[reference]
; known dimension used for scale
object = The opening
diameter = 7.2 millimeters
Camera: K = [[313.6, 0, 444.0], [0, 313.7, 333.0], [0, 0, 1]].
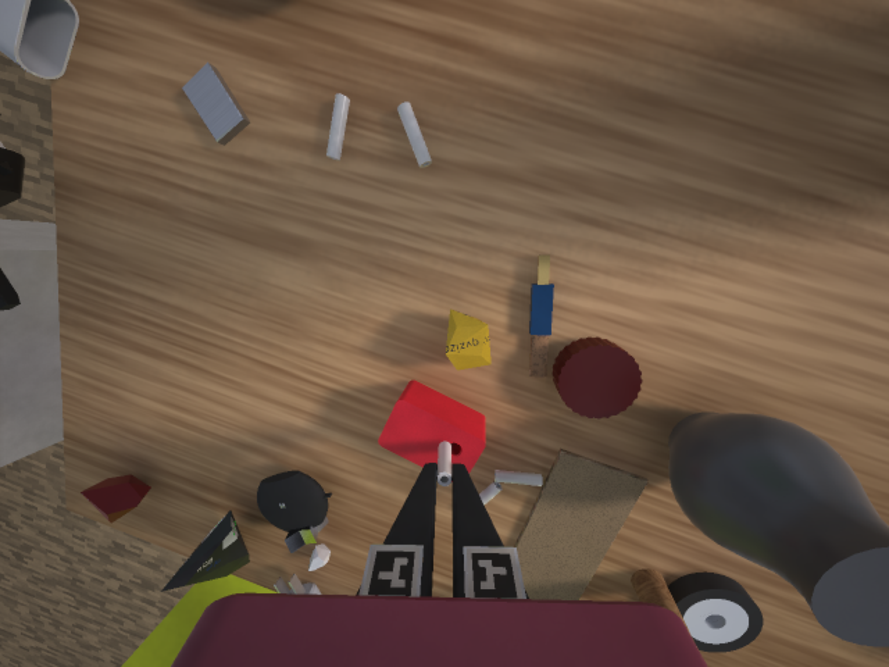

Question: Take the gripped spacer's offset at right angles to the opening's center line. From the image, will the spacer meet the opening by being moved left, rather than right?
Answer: No
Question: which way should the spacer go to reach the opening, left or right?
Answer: right
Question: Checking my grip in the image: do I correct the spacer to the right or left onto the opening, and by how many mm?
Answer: Right, 5 mm
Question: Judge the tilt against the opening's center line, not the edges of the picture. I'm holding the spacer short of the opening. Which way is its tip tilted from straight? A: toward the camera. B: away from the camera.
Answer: B
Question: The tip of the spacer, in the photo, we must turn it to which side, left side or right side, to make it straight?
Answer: right
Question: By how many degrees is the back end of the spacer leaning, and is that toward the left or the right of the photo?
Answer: 6°, toward the right.
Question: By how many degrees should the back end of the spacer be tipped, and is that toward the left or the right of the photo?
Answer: 6°, toward the left.
